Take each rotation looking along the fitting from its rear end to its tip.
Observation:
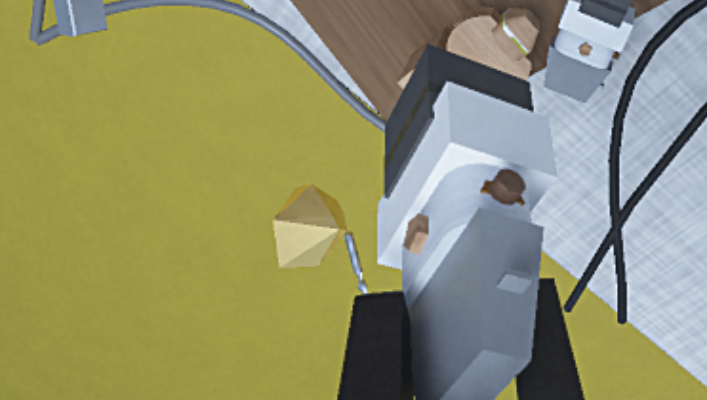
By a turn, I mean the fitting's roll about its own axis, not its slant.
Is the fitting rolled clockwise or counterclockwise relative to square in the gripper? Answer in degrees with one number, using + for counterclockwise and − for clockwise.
-30

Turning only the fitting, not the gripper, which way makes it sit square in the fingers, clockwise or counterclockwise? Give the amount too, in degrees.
30 degrees counterclockwise
